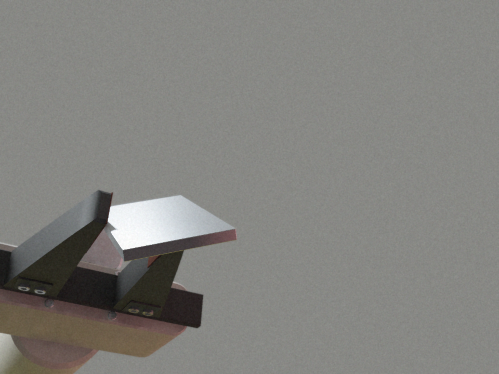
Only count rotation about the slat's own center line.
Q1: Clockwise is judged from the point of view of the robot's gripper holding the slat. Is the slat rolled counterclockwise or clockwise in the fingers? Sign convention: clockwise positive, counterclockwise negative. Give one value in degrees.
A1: 25

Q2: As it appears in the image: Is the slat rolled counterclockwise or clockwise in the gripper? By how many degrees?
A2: 25 degrees counterclockwise

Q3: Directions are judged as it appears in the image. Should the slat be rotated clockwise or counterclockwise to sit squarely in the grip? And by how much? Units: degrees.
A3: 25 degrees clockwise

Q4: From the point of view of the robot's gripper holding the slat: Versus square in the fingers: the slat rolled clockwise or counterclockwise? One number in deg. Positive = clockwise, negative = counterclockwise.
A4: 25
